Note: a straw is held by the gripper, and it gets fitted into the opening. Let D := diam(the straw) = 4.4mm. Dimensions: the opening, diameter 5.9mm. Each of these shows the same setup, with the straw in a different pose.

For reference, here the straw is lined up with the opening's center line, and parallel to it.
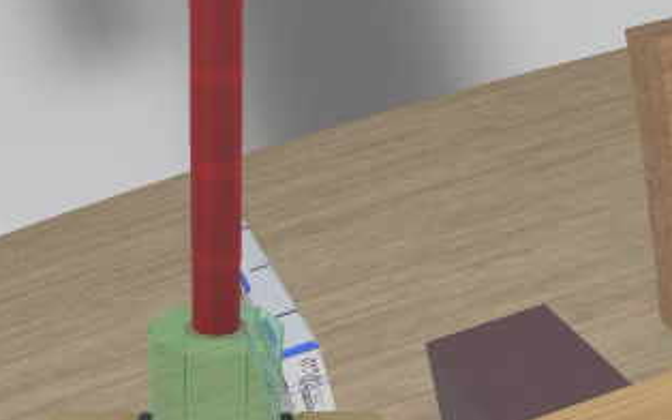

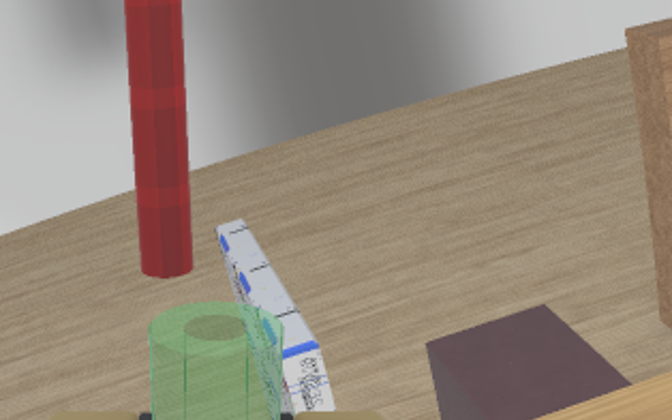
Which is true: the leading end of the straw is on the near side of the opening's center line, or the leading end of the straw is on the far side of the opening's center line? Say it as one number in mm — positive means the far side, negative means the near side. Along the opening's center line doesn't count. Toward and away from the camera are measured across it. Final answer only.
-4.7
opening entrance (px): [216, 327]
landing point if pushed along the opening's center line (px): [168, 349]

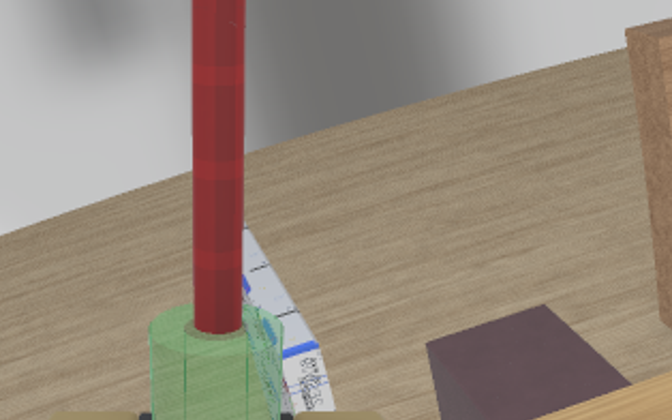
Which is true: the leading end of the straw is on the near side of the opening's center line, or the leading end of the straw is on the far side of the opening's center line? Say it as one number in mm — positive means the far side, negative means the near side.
0.4
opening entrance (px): [216, 327]
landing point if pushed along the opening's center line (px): [217, 325]

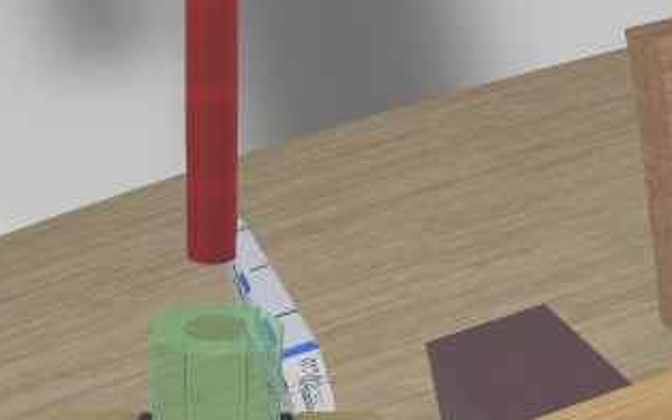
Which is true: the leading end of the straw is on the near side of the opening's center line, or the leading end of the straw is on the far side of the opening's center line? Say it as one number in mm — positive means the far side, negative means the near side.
0.3
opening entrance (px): [216, 327]
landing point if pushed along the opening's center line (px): [211, 326]

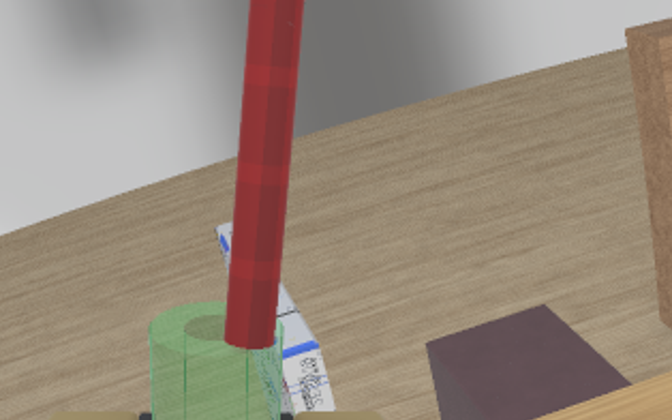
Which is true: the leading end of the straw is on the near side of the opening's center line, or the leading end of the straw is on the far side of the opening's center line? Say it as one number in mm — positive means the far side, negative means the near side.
-3.8
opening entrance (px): [216, 327]
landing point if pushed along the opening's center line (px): [249, 345]

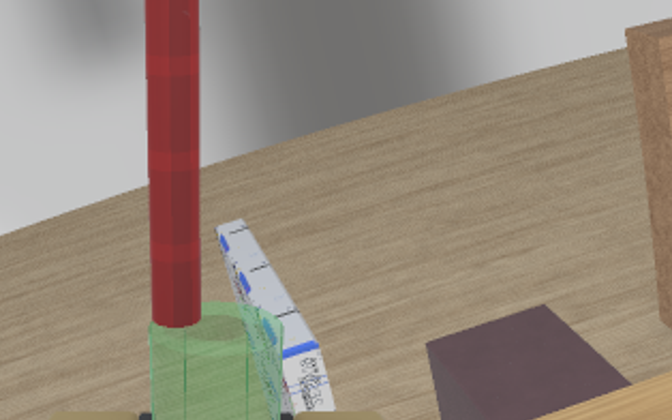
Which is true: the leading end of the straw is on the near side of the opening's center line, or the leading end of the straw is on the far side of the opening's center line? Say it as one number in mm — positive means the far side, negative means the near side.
-0.3
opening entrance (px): [216, 327]
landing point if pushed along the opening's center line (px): [176, 329]

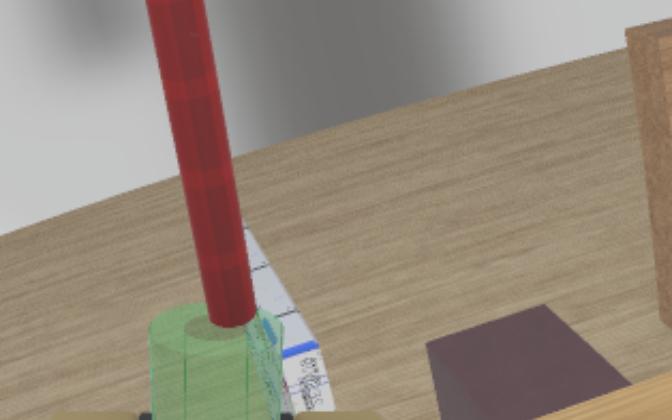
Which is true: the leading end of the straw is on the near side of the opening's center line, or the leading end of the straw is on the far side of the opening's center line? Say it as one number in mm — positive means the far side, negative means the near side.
0.5
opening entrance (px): [216, 327]
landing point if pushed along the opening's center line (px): [232, 325]

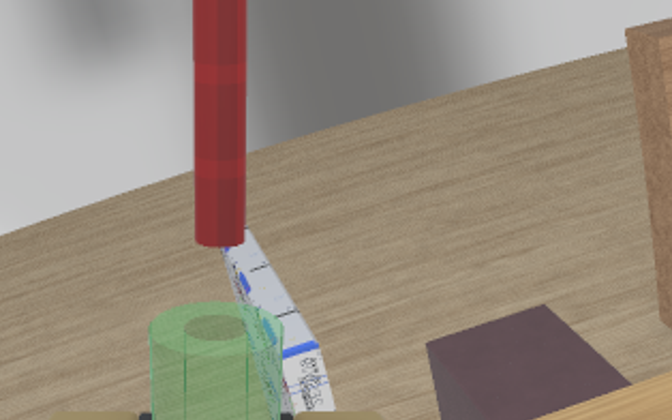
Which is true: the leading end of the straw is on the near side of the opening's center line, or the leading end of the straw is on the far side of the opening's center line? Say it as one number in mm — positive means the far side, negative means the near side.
0.0
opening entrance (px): [216, 327]
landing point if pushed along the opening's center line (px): [219, 327]
